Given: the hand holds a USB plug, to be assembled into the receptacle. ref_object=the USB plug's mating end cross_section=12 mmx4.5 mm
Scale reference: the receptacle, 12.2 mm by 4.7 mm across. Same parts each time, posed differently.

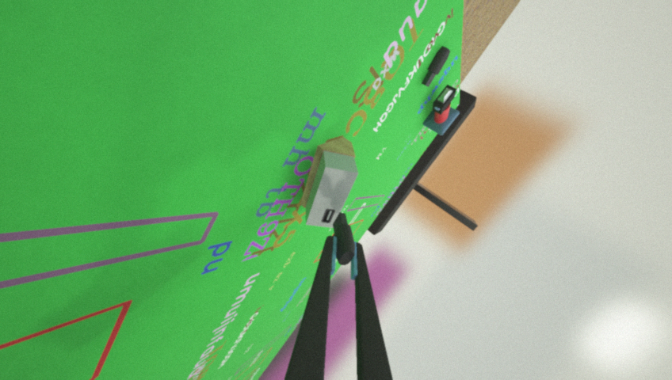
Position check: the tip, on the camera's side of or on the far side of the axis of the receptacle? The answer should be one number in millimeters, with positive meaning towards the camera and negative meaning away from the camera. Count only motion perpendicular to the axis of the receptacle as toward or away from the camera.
3.8
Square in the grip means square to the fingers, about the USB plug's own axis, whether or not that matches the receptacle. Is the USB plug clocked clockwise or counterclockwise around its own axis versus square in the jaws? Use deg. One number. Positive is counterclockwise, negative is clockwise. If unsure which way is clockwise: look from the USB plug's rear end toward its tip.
-6
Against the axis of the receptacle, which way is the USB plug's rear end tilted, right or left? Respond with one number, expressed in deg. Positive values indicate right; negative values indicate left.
1
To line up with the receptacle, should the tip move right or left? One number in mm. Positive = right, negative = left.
-7.2
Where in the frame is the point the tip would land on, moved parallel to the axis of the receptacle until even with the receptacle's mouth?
[337, 211]
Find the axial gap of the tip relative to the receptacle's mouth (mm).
7.0

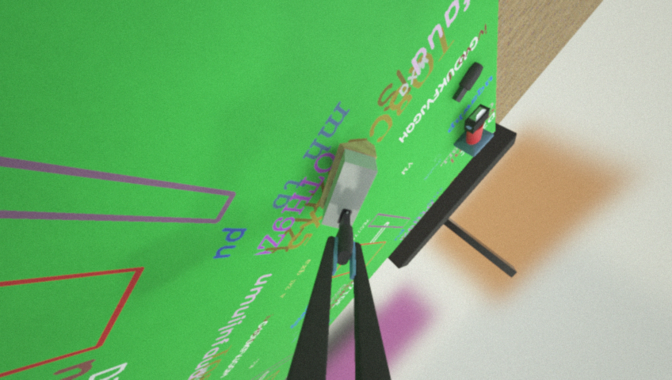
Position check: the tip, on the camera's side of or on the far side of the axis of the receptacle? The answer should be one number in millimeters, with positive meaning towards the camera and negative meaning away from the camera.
0.0
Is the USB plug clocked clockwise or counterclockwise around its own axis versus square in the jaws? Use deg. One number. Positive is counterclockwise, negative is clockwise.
0
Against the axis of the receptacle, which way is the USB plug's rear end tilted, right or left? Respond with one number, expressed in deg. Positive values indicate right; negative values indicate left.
0
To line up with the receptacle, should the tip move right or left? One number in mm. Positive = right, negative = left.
0.0
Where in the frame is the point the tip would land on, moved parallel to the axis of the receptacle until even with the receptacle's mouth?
[344, 217]
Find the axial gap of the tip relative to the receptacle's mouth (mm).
3.1

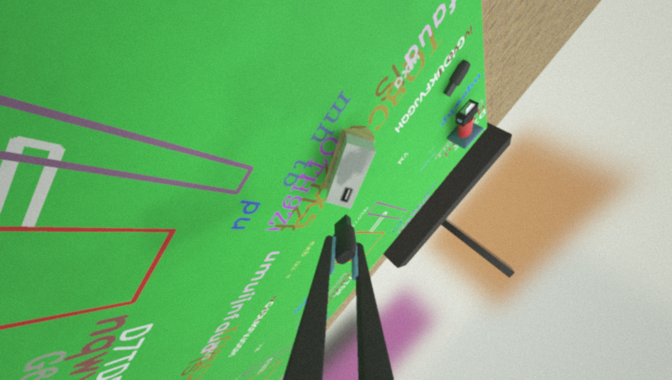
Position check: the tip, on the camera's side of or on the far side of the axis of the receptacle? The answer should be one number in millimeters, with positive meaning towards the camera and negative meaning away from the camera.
-1.1
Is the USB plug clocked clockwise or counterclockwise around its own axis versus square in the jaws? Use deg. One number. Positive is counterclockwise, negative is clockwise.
-25
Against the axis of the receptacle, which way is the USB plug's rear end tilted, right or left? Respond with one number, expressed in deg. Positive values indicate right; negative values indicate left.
4
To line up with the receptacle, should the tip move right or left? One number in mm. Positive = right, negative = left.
2.7
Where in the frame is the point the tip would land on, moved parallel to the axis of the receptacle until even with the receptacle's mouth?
[342, 195]
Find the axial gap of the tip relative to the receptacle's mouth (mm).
28.9

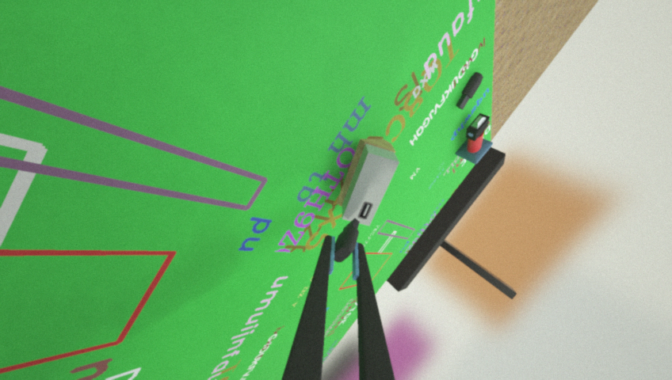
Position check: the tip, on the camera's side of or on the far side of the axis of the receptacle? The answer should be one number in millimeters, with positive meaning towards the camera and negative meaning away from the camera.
-4.4
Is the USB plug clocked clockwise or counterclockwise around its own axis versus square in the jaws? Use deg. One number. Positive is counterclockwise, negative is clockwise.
-22
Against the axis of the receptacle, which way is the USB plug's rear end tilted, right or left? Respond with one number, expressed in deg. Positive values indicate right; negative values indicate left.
-12
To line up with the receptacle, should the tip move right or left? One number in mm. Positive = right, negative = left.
10.5
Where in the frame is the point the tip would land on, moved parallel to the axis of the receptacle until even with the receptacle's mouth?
[351, 217]
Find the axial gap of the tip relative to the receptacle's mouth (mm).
8.6

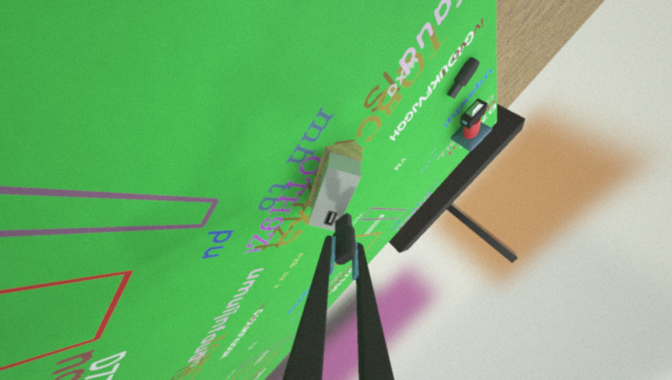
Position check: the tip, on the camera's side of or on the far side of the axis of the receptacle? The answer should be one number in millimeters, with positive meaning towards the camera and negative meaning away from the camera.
5.3
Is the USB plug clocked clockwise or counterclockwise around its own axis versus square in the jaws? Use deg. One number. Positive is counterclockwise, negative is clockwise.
-26
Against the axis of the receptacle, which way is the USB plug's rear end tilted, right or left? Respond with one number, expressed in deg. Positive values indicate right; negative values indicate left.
4
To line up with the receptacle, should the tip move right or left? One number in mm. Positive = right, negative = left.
-8.6
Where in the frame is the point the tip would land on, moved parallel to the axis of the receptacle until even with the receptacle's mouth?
[343, 214]
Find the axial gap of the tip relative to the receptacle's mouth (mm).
4.0

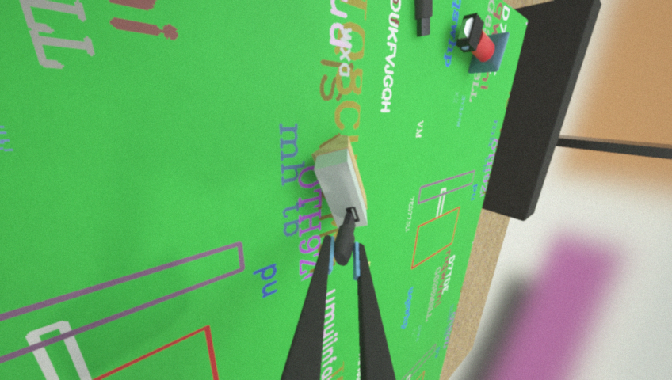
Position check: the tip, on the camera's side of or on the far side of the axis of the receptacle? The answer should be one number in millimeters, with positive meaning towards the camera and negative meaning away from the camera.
-0.6
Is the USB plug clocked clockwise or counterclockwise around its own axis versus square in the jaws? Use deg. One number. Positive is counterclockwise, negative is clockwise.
32
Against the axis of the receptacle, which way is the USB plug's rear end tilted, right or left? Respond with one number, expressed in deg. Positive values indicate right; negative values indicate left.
-11
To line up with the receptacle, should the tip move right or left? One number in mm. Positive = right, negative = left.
1.4
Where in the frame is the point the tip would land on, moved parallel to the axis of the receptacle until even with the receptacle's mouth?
[350, 215]
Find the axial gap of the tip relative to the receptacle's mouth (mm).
3.6

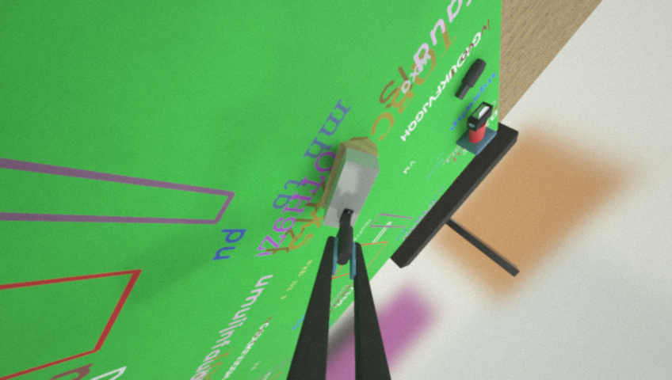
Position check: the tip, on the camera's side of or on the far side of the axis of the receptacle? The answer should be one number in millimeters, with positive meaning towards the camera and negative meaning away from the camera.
-1.7
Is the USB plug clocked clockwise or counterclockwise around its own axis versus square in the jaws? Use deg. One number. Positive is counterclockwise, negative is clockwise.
0
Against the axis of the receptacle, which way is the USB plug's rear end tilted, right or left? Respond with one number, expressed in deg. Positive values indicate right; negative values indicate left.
-1
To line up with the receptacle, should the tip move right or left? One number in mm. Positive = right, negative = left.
0.7
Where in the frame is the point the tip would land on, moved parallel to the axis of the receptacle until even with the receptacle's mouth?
[345, 218]
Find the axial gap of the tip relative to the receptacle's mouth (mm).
0.7

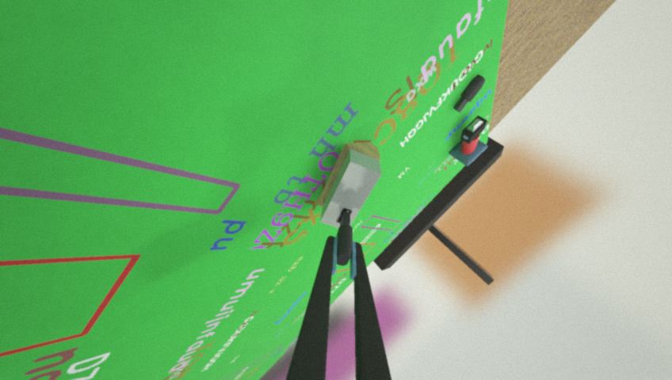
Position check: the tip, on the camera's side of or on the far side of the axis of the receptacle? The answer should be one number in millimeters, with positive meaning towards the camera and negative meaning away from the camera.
2.8
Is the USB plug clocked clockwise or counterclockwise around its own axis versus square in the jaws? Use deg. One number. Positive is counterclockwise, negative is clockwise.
6
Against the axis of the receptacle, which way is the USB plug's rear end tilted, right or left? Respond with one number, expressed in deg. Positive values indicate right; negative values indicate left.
-2
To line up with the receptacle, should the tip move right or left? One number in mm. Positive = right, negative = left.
-0.8
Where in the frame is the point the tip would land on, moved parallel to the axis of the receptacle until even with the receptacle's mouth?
[345, 213]
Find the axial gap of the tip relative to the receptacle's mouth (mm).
4.4
